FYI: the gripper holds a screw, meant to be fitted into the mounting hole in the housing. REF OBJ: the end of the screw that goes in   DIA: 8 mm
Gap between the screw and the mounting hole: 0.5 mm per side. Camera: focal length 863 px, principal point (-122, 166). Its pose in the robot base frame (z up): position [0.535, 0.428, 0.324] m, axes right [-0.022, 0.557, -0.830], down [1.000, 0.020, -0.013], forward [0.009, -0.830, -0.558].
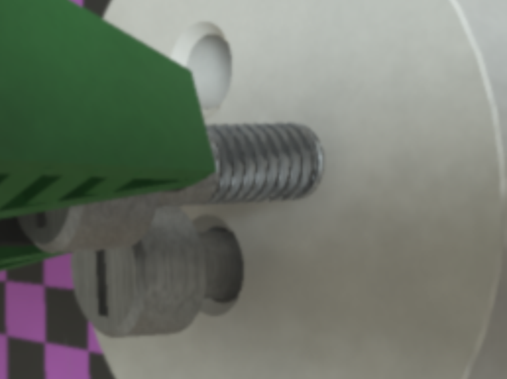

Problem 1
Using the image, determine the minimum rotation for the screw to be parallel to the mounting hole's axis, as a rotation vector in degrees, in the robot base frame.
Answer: [-1, -2, -1]

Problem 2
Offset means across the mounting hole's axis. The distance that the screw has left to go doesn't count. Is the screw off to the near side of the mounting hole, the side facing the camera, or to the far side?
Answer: near

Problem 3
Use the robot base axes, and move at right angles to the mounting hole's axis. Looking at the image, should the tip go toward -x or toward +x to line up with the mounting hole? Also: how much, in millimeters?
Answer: -x, 11 mm

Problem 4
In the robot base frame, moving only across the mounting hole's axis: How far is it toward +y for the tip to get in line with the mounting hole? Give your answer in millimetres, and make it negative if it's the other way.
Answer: -15

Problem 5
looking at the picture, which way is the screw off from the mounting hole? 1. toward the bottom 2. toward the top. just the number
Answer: 1

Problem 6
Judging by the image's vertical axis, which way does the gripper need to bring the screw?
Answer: Up

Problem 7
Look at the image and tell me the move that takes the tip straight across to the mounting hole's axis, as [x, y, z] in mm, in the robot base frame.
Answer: [-10.5, -15.4, -4.6]

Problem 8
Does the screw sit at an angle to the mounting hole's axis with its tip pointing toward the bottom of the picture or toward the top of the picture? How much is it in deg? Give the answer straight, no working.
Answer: up, 2 deg

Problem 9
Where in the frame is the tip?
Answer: (297, 161)

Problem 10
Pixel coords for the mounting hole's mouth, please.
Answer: (198, 71)

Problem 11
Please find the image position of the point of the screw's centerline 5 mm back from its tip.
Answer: (254, 162)

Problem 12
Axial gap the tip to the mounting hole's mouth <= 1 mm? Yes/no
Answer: yes

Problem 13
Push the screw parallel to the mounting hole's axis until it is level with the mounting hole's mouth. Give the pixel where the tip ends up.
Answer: (299, 161)

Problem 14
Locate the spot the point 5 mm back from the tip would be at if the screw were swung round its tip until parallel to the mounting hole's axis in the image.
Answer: (255, 161)

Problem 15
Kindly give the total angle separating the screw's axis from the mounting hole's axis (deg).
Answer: 2 deg
